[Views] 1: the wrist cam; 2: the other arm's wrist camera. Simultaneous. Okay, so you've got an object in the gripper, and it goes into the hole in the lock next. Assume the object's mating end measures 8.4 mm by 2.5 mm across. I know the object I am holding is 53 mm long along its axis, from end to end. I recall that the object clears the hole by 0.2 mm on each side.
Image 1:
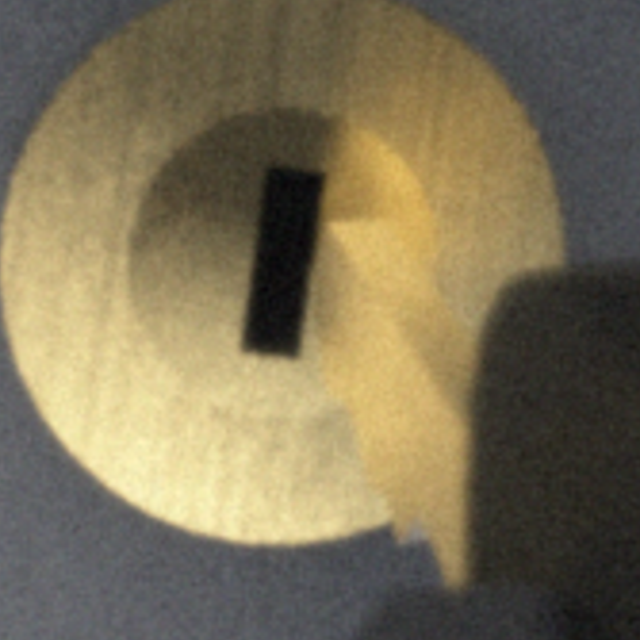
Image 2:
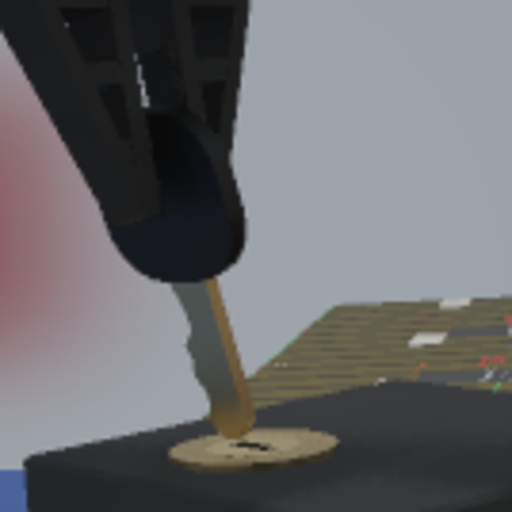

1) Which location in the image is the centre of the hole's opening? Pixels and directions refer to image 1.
(283, 262)
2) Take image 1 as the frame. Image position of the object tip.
(340, 291)
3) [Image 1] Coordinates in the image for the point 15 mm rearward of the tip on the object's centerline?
(427, 429)
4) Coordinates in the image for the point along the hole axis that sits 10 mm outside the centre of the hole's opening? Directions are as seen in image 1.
(272, 339)
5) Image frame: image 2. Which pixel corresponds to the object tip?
(237, 436)
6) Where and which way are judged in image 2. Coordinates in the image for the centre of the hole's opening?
(253, 446)
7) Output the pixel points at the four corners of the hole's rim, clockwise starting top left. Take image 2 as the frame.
(228, 444), (242, 441), (278, 447), (263, 451)
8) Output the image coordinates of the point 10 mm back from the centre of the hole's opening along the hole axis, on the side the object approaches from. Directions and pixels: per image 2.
(248, 382)
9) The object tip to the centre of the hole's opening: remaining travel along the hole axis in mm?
2.0 mm
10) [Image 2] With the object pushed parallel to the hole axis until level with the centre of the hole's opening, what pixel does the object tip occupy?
(237, 449)
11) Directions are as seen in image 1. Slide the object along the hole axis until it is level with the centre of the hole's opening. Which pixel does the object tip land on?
(341, 276)
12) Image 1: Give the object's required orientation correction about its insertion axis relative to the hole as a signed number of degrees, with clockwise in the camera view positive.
8.5°
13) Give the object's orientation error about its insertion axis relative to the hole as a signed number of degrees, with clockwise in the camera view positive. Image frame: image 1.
-8.5°
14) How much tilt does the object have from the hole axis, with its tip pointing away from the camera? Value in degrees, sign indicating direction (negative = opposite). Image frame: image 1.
-0.8
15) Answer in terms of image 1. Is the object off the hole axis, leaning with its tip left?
Yes
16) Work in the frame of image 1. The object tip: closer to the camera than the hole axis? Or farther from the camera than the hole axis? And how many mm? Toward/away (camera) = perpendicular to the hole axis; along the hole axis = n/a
0.4 mm farther
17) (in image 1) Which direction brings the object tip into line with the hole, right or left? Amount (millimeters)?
2.7 mm left
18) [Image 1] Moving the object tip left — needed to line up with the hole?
Yes
